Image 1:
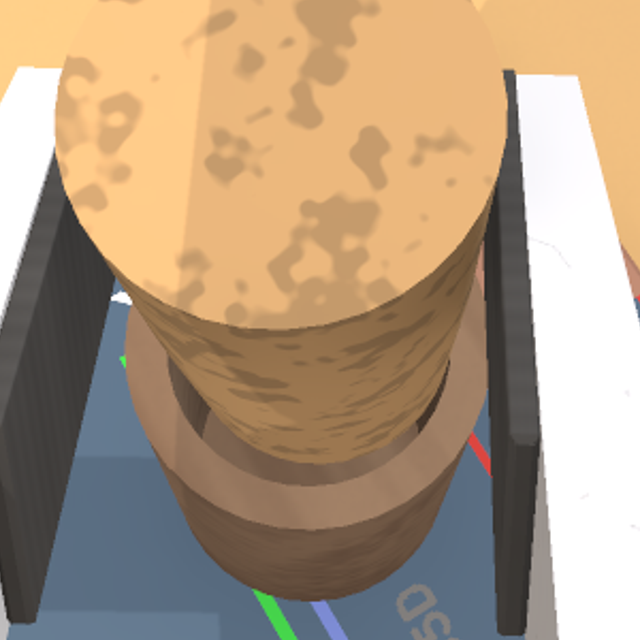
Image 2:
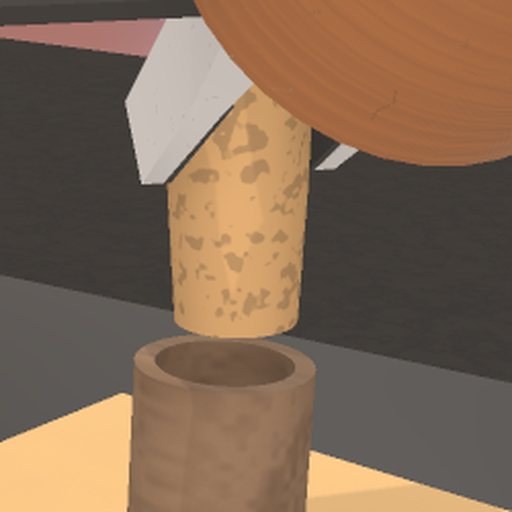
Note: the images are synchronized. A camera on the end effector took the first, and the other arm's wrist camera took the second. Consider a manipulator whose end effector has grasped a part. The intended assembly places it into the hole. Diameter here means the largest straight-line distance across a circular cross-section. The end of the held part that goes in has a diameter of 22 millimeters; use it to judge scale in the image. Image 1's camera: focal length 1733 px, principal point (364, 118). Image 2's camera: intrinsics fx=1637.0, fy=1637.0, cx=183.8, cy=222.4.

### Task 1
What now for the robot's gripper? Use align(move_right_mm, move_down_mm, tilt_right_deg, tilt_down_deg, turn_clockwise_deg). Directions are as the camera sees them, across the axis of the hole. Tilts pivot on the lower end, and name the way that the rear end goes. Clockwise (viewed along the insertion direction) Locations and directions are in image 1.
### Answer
align(-0.9, -1.2, 3, 0, 0)
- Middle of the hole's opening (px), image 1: (309, 343)
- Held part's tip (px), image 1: (320, 333)
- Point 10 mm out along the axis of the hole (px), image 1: (308, 309)
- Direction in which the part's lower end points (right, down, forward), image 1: [0.02, 0.37, 0.93]
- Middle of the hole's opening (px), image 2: (225, 362)
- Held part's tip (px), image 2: (235, 318)
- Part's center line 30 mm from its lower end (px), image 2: (238, 133)
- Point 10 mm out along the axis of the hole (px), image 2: (228, 303)
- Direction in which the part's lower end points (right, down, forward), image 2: [0.00, 0.97, 0.25]
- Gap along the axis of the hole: 7.7 mm
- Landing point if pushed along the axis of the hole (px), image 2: (233, 364)
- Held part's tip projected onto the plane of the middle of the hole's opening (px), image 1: (319, 357)
